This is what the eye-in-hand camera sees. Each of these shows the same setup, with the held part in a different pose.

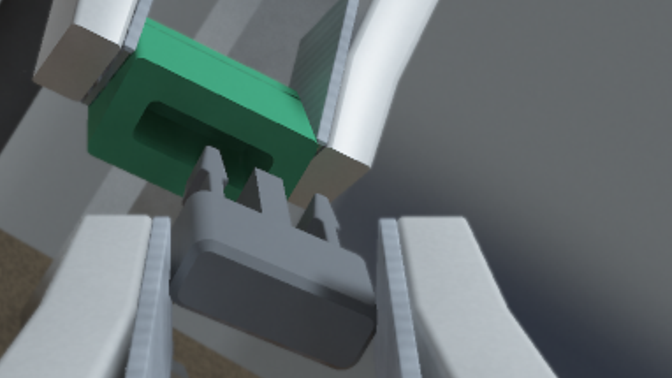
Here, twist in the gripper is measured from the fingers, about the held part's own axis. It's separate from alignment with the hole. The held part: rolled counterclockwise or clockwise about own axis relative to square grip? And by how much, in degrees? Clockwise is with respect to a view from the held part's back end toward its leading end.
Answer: 27.1 degrees clockwise
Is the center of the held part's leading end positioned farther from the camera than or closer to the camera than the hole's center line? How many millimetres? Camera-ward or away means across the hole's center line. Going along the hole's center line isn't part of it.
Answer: 2 mm closer
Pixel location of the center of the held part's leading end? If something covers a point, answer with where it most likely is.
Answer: (257, 190)
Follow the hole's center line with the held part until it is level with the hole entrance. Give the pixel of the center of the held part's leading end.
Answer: (240, 125)
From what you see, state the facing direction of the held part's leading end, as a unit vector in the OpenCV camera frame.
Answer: [-0.10, -0.33, 0.94]

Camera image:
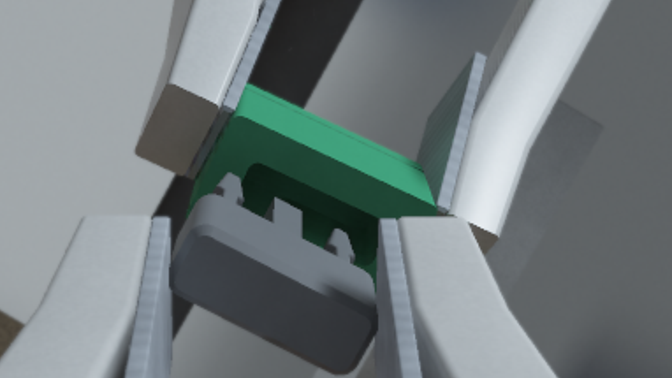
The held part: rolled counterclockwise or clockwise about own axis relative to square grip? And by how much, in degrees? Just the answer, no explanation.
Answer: 27.7 degrees clockwise
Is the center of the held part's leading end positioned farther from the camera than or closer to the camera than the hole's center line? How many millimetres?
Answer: 1 mm closer
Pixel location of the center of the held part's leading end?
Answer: (277, 222)
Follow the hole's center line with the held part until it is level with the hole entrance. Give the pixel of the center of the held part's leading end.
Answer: (277, 210)
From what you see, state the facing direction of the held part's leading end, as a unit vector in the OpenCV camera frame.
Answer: [0.00, -0.16, 0.99]

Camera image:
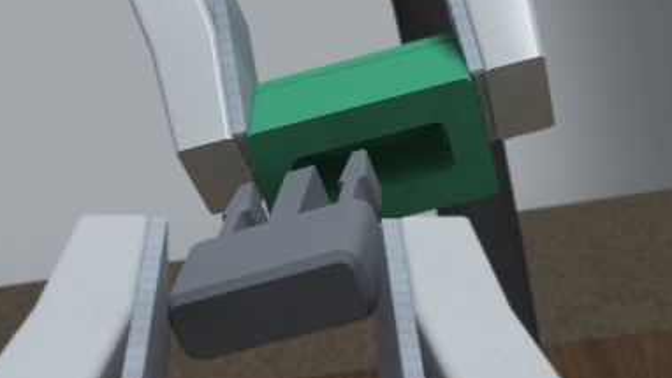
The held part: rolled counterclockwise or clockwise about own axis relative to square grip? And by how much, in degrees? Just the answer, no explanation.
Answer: 22.6 degrees counterclockwise
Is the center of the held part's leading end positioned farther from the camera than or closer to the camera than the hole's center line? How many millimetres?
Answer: 2 mm farther
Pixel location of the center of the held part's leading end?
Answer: (309, 187)
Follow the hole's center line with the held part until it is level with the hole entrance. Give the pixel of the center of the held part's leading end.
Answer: (309, 179)
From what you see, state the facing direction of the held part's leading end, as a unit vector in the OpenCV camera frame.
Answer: [0.16, -0.35, 0.92]
